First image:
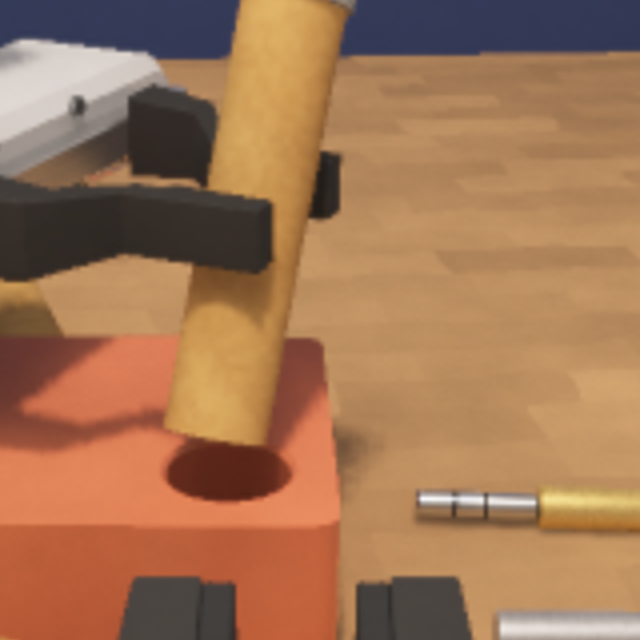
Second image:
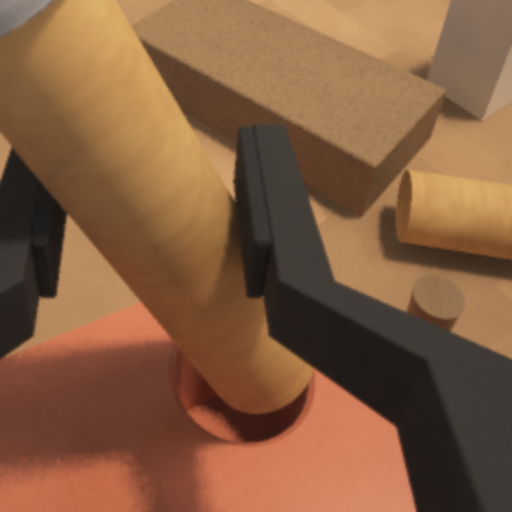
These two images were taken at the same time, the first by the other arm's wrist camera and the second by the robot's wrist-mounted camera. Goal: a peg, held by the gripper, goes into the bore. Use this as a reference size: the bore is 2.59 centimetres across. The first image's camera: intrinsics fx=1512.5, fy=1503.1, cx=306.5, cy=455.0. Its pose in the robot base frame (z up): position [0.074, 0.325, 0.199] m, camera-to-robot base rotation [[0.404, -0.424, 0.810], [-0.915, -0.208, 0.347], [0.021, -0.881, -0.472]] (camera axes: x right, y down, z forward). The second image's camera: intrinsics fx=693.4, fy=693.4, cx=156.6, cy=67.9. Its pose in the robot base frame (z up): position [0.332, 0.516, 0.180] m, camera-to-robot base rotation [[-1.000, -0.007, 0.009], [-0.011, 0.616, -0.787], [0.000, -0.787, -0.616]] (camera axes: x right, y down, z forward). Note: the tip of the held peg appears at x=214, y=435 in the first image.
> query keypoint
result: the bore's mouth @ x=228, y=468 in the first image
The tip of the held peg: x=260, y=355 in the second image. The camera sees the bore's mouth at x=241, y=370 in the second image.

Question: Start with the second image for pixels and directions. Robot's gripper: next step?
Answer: Tilt the peg's back end 24° to the right and 7° further from the camera, pivoting on its bottom. Move the peg 3.1 mm to the left. Then guide it straight in.
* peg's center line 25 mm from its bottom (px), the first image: x=237, y=312
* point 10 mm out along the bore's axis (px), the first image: x=228, y=424
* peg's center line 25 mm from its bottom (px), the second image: x=208, y=281
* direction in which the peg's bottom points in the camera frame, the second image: [0.42, 0.71, 0.56]
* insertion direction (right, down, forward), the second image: [0.00, 0.79, 0.62]
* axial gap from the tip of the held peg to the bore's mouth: 8.5 mm
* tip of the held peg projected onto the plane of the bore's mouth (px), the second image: x=256, y=379
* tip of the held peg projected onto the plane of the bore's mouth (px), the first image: x=215, y=472
